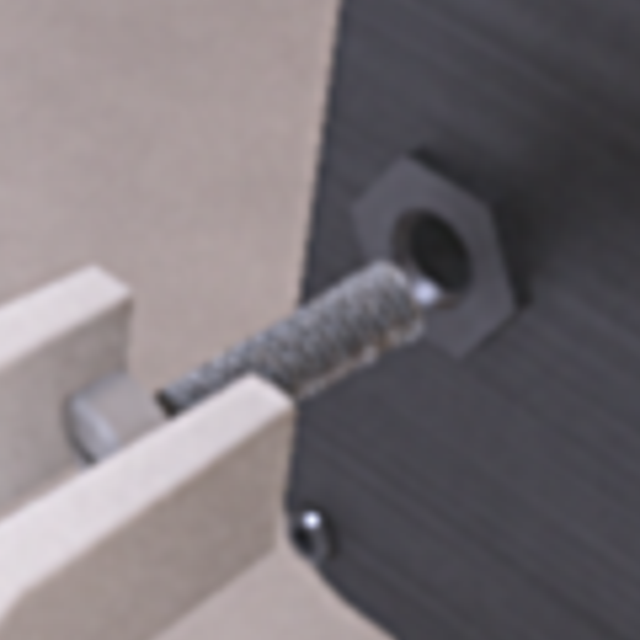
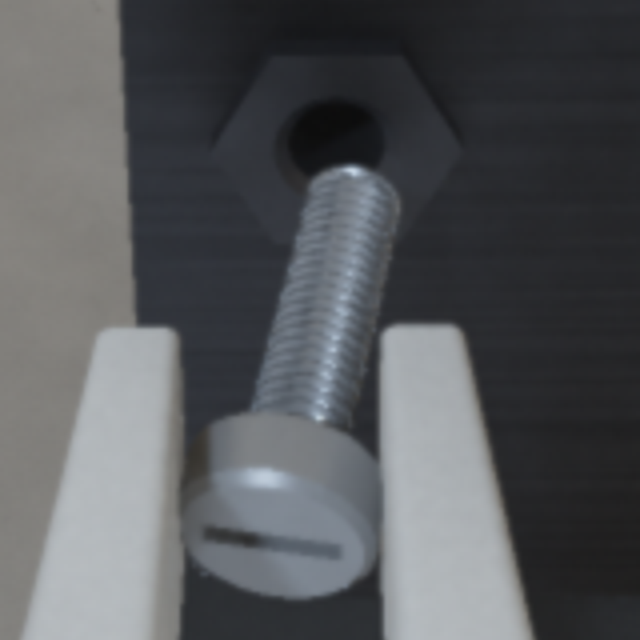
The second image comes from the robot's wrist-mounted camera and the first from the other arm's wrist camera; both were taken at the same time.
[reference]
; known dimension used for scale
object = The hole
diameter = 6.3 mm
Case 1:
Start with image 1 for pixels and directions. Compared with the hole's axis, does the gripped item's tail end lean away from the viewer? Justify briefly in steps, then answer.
If it were straight, the gripped item would be seen about 50° from end-on
It's seen about 68° from end-on
Its tail end leans 68 - 50 = 18° away from the viewer, so its tip points toward the viewer
=> yes
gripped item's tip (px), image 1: (400, 296)
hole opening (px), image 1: (431, 259)
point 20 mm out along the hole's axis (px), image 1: (243, 367)
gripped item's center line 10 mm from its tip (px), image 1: (288, 362)
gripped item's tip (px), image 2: (355, 198)
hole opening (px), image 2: (337, 151)
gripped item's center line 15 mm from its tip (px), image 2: (310, 384)
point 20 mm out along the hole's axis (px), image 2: (342, 335)
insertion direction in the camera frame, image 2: [-0.01, -0.51, 0.86]
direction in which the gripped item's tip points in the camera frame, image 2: [0.19, -0.69, 0.70]
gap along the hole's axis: 4.6 mm
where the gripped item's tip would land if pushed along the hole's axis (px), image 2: (353, 159)
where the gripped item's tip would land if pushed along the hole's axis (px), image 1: (441, 272)

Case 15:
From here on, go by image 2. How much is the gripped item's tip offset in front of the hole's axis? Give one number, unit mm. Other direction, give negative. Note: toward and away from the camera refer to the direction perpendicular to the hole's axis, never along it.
-0.7

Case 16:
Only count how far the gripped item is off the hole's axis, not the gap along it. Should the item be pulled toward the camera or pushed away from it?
pulled
